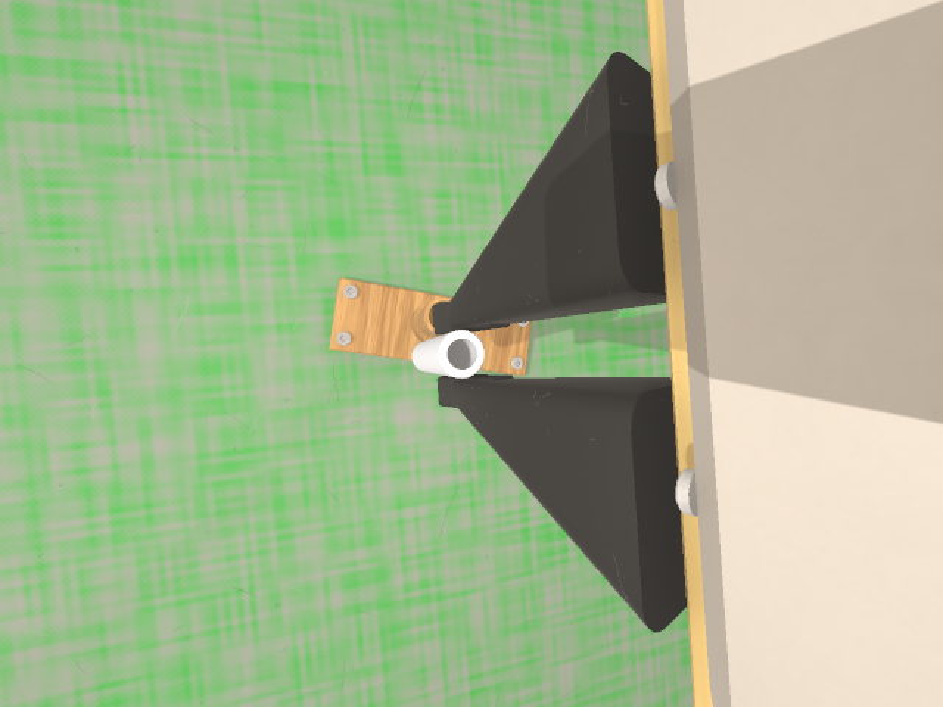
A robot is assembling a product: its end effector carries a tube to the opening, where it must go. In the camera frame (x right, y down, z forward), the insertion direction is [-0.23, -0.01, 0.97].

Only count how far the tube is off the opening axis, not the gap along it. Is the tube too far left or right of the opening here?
left
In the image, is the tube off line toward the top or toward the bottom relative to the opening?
Toward the bottom
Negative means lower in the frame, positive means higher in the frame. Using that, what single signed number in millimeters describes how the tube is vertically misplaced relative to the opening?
-14.2 mm
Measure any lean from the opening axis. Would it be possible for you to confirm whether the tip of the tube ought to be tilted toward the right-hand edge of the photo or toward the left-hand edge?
It ought to be tilted toward the right-hand edge.
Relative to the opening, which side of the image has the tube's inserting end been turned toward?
Left
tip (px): (427, 356)
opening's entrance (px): (443, 316)
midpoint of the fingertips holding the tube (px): (445, 355)
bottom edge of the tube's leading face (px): (427, 371)
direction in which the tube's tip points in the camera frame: [-0.26, 0.02, 0.96]
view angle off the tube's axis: 9°
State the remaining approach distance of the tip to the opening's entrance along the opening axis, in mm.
Can't tell exactly from nearly end-on: probably 0 to 10 mm. A look from the side would help.
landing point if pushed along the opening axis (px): (426, 356)
